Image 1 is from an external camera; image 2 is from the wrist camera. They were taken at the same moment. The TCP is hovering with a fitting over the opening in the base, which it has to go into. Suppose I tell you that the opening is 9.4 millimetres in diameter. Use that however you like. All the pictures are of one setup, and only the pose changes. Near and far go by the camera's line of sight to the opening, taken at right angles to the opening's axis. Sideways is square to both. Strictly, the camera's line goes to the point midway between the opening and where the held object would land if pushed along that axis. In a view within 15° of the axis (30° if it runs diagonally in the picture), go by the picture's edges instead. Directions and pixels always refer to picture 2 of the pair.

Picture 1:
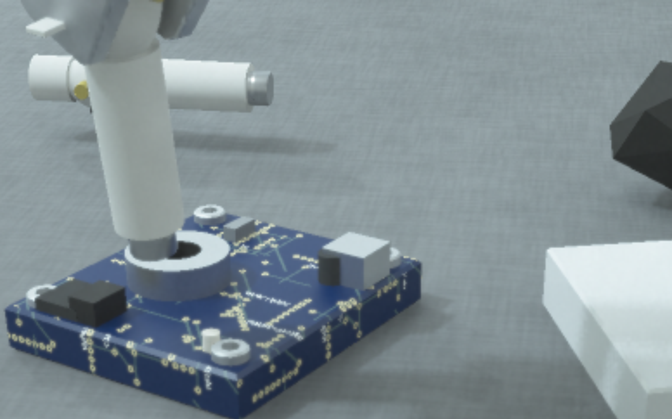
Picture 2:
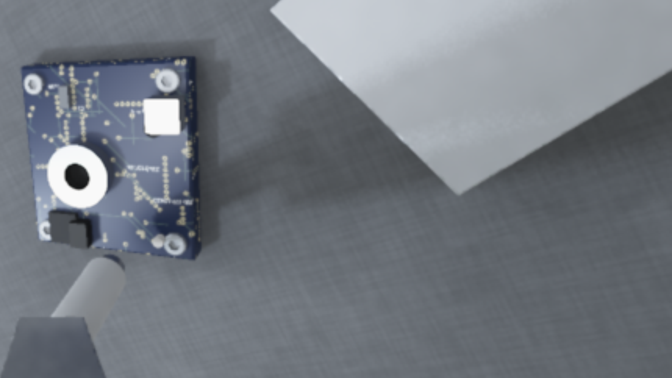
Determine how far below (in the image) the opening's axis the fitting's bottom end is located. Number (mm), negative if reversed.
+27

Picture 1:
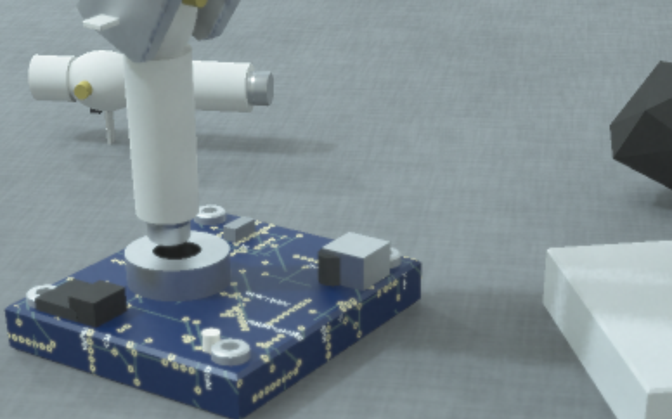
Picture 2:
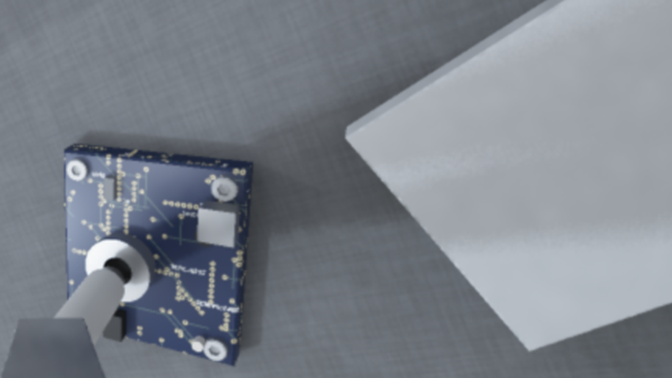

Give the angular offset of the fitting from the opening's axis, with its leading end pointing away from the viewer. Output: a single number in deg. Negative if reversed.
0

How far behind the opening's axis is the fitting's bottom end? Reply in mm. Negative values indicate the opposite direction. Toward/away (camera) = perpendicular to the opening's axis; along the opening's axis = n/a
+1

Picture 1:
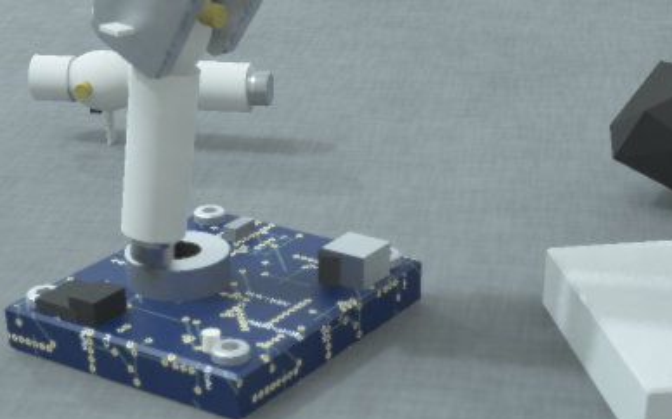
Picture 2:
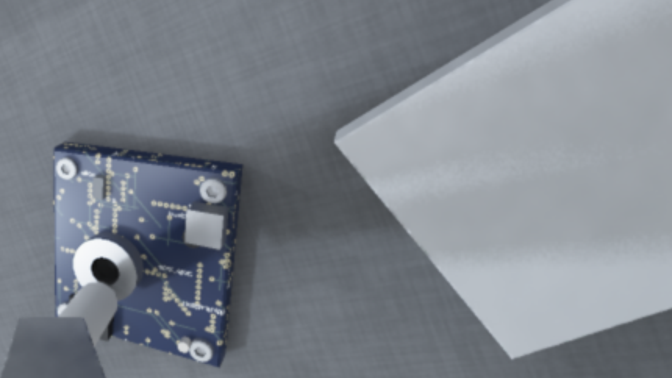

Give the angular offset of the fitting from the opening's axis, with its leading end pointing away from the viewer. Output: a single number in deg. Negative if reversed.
+8

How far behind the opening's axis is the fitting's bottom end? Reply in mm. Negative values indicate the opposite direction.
+6

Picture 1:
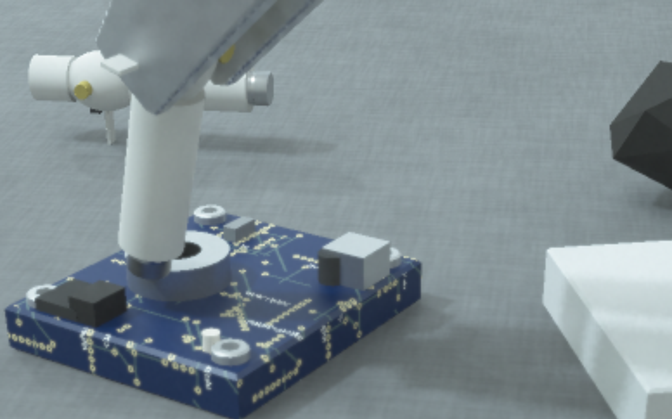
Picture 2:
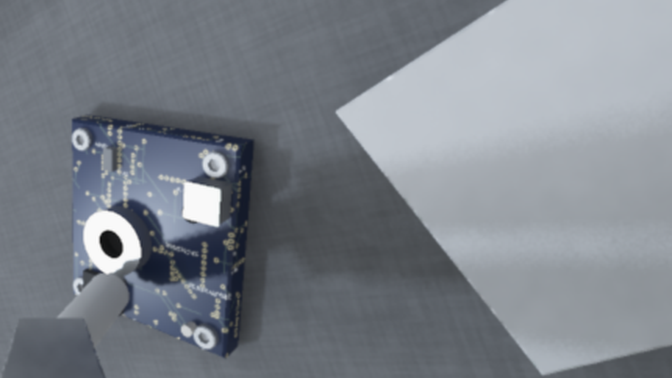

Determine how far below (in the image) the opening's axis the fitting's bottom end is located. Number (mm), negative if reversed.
+11

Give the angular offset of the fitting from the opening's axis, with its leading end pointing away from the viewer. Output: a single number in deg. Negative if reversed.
+10

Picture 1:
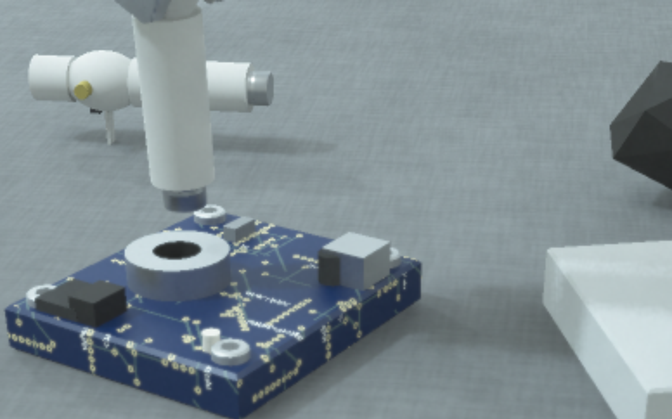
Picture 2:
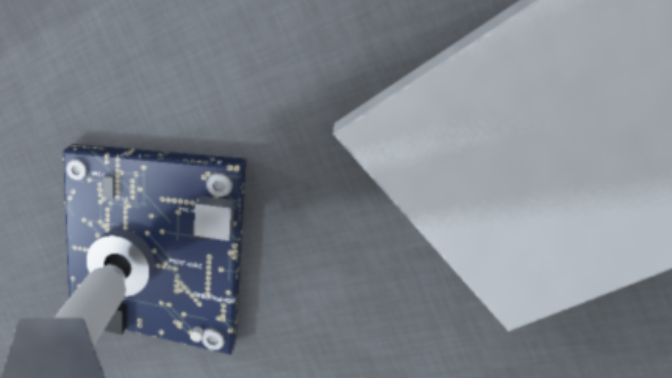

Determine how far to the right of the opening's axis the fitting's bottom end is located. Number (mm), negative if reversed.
+1

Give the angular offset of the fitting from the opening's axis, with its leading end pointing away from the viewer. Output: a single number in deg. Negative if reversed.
-2

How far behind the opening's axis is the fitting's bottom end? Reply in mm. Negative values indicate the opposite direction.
-2
